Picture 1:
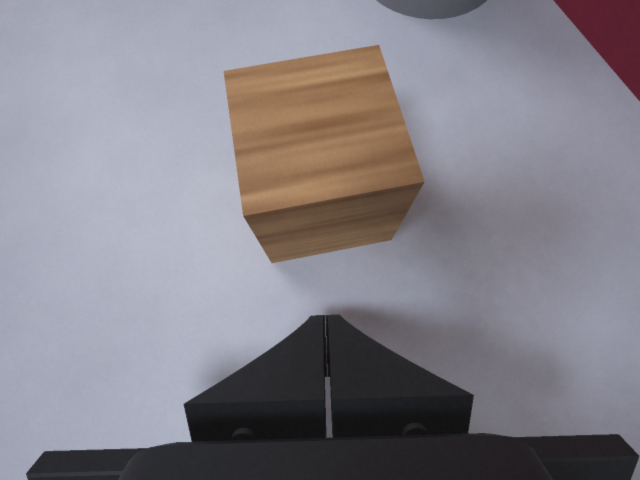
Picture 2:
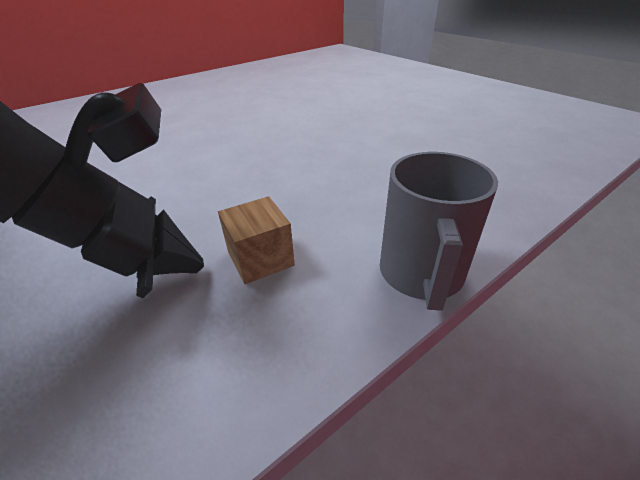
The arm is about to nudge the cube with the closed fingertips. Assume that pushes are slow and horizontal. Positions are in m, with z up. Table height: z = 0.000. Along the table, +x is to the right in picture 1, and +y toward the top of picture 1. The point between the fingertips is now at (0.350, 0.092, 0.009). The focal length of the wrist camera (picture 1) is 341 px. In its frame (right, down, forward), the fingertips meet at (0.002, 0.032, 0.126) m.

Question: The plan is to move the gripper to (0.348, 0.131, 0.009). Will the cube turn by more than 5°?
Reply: No.

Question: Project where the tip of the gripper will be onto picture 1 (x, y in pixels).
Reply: (321, 229)
